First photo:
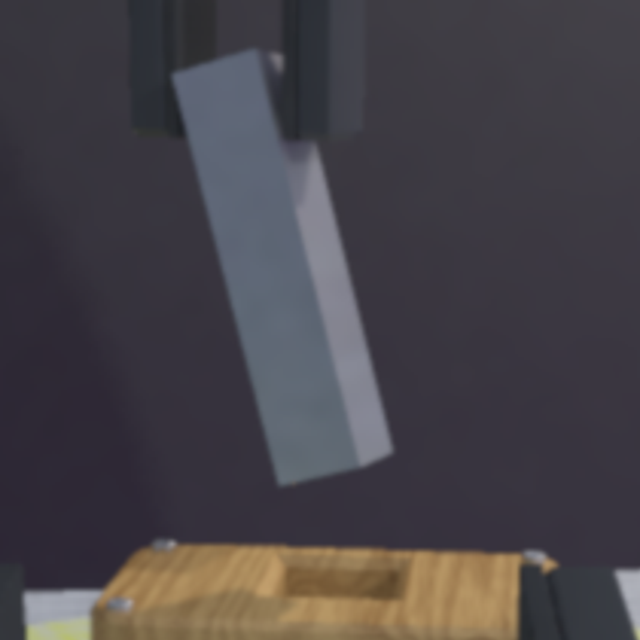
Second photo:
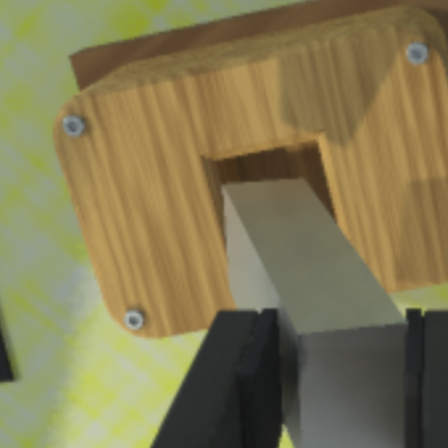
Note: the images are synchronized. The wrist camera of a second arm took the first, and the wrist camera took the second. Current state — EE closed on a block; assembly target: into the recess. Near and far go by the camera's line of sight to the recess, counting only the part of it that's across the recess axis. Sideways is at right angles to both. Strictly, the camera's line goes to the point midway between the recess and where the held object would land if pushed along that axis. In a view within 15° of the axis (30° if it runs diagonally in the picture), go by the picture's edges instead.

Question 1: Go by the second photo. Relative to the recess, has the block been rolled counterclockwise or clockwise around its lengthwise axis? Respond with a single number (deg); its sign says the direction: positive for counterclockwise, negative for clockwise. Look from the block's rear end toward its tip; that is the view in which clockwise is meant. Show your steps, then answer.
Across its tip, its midline runs from (226,237) to (305,230)
Matched to the recess, that would run from (227,244) to (304,222)
So it's rolled about 12° clockwise
Answer: -12

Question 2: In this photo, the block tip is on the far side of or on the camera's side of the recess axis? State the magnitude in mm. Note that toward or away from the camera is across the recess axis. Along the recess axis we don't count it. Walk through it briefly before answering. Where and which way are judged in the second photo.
The second photo: tip at (266,233), recess at (280,215)
The first photo: tip at (337,468), recess at (336,575)
Let g be the gap along the axis, d the offset away from the second photo's camera, and s the offset to the right in the second photo
s ≈ -1.2 mm
In the second photo it looks 4.0 mm out along the axis: 0.28 g + 0.96 d + 0.01 s = 4.0
In the first photo it looks 17.7 mm out along the axis: 0.97 g + 0.19 d + 0.16 s = 17.7
Solving: g = 18.7 mm, d = -1.3 mm
Answer: camera's side, 1.3 mm

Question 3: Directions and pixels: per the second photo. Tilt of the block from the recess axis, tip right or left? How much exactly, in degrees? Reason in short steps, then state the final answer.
Tip at (266,233)
50 mm back along its center line: (326,345)
If it were straight, that would be at (222,333)
The difference has a component of 101.1 px right
At about 7.22 px/mm, that's 101.1 / 7.22 = 14.0 mm
Its rear end leans asin(14.0 / 50) = 16° that way, so its tip points left
Answer: left, 16°
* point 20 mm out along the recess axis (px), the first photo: (337,459)
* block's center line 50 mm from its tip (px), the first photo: (260,168)
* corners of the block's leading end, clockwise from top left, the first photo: (279,485), (315,470), (392,452), (360,466)
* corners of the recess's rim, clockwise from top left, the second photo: (213,162), (316,141), (346,267), (246,286)
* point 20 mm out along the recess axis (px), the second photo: (268,245)
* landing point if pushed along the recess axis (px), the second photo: (277,206)
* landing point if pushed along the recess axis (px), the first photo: (336,578)
